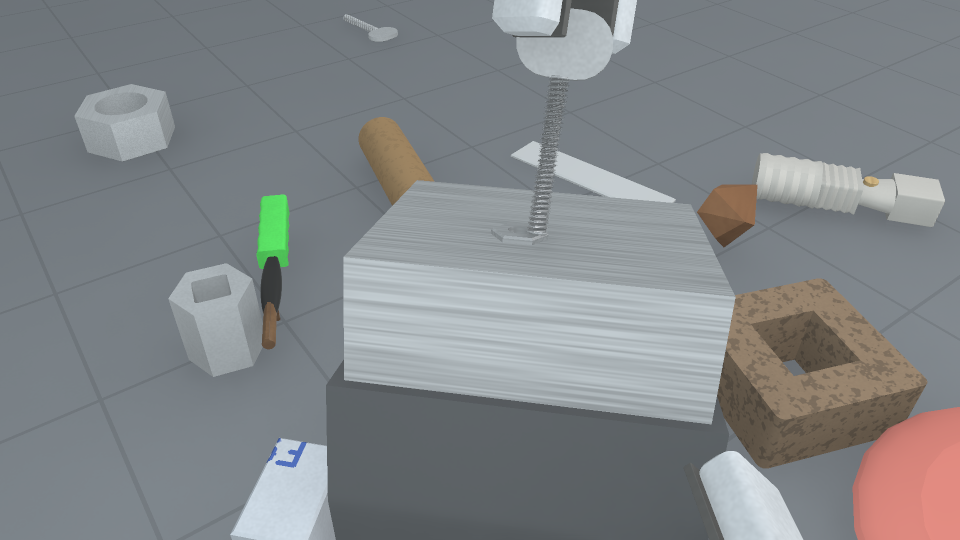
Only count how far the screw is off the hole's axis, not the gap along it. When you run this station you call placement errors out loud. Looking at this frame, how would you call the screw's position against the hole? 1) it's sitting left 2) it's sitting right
2
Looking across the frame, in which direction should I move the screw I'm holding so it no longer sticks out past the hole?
To the left.
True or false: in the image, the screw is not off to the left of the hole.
True
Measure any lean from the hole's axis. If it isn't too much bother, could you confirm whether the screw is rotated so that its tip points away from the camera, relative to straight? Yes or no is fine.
No
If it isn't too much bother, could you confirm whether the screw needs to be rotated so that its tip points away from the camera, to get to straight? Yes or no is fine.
Yes
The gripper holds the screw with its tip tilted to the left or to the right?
The tip is tilted to the left.
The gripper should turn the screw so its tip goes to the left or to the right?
So the tip goes to the right.
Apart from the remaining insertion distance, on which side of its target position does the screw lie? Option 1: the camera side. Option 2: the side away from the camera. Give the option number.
1
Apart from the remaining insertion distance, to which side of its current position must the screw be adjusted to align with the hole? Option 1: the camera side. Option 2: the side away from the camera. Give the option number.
2
